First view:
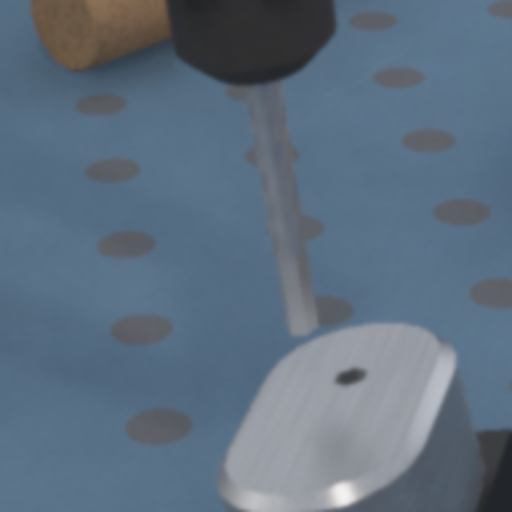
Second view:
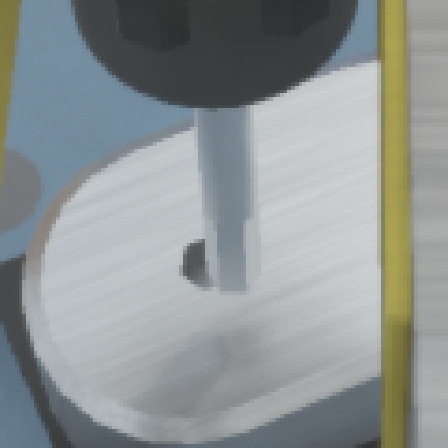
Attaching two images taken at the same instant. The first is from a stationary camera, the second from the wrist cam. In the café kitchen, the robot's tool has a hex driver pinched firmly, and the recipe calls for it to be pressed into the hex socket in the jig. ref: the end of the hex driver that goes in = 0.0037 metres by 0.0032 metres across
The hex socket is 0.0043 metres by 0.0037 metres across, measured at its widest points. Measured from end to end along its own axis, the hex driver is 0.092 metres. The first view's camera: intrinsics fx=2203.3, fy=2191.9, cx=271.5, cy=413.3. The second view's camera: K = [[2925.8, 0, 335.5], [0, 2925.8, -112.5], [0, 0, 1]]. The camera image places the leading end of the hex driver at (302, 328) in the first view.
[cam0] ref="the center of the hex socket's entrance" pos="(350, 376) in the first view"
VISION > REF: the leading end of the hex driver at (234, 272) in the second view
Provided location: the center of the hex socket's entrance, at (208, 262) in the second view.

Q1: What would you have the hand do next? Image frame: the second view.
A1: Swing the hex driver's back end 8° to the near side, pivoting on its tip. Turn it 24° counterclockwise, as seen from its back end. Shift the hex driver 2 mm left and 3 mm to the far side. Then push it straight in.
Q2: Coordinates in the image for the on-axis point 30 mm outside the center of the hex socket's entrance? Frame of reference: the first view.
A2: (283, 135)
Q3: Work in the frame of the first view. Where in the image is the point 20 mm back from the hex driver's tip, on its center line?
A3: (276, 170)
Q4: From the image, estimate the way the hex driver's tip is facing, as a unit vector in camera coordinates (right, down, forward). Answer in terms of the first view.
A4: [0.14, 0.82, 0.56]
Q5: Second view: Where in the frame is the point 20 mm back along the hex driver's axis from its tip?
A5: (224, 122)
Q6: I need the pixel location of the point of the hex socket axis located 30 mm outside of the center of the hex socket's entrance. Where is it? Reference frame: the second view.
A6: (189, 99)
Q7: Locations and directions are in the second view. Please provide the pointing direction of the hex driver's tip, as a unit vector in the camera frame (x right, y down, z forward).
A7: [0.00, 0.58, 0.82]
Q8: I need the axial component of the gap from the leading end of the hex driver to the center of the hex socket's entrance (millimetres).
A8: 7 mm
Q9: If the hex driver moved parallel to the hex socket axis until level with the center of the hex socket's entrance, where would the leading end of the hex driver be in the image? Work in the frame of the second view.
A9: (237, 306)
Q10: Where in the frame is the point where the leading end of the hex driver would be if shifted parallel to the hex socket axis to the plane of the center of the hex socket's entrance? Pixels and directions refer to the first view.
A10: (317, 382)
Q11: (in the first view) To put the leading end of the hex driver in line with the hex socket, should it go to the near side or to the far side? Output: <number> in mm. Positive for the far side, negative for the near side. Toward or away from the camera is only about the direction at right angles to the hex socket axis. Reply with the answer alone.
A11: -1
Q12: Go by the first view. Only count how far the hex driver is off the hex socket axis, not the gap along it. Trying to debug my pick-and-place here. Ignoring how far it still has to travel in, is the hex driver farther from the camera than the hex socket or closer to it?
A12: Farther
